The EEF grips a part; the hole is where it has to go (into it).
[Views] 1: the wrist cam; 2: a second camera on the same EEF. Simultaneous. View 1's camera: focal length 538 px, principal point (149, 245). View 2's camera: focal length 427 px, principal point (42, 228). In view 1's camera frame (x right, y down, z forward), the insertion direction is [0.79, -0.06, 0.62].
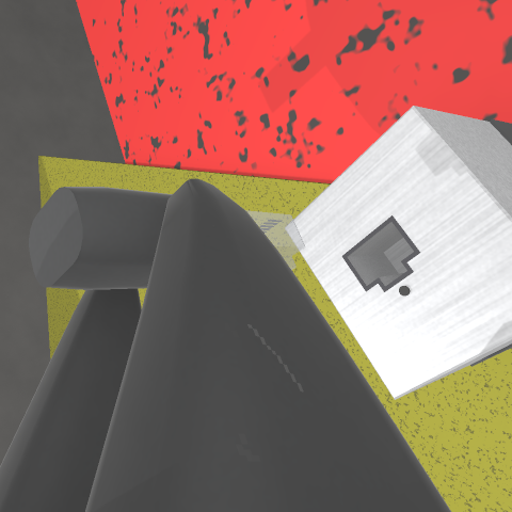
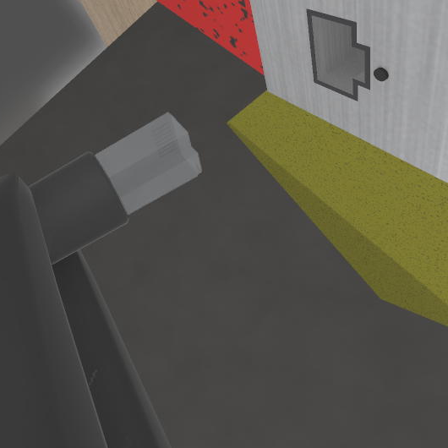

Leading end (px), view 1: (275, 246)
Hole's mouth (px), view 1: (378, 254)
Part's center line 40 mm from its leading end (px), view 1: (90, 239)
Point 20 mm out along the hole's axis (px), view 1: (320, 262)
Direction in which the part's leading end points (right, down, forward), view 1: [0.78, 0.03, 0.62]
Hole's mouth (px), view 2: (332, 55)
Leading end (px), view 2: (184, 144)
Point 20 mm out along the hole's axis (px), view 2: (220, 131)
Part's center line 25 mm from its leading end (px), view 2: (63, 213)
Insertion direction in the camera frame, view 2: [0.82, -0.56, -0.13]
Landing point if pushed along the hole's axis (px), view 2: (304, 62)
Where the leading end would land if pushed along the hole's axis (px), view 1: (348, 239)
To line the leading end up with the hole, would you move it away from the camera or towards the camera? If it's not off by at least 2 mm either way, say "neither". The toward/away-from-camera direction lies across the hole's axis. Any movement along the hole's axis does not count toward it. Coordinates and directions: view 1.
Towards
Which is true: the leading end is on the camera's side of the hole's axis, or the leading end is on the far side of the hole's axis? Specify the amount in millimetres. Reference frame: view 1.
Far side, 6 mm
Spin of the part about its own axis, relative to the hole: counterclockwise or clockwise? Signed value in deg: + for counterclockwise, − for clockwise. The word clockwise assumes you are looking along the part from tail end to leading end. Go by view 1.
-7
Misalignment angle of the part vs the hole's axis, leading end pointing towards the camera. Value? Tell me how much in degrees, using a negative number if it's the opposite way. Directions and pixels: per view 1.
-1
